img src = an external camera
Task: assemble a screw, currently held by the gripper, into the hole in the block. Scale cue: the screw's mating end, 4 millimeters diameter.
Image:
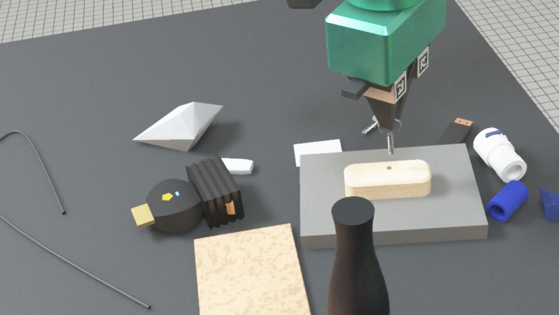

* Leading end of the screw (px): (391, 153)
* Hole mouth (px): (389, 168)
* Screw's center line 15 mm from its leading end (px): (390, 137)
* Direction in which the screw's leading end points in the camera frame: [0.13, 0.80, 0.59]
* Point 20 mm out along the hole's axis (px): (388, 146)
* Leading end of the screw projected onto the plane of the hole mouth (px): (391, 168)
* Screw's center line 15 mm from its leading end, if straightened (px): (391, 137)
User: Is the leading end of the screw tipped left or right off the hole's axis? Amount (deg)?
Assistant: Right, 2°
